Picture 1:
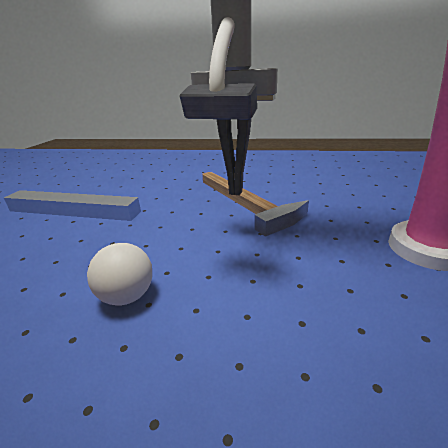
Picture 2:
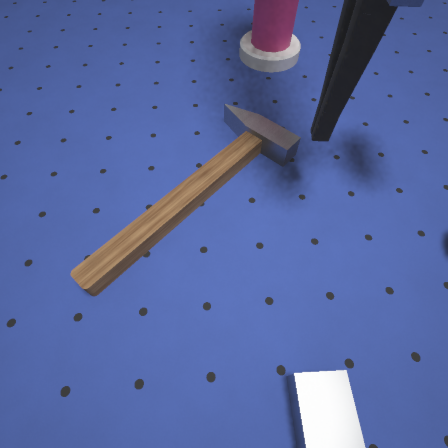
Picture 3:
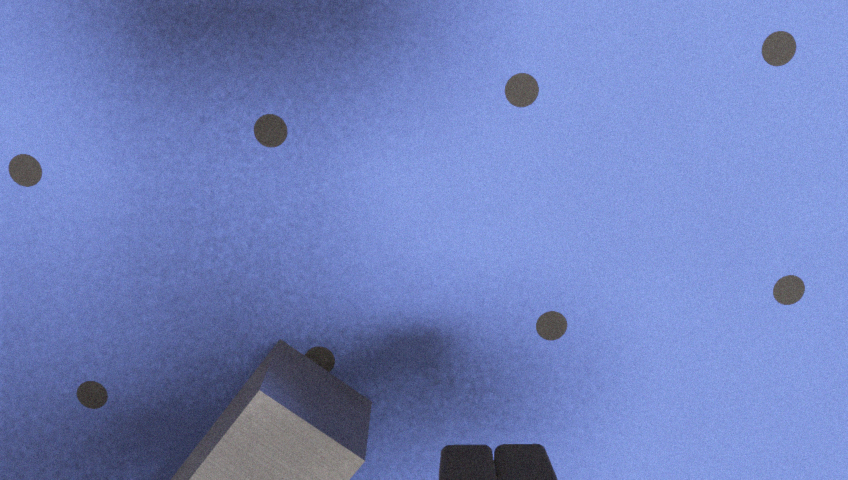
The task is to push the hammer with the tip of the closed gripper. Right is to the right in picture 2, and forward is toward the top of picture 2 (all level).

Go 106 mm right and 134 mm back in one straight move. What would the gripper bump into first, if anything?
Nothing
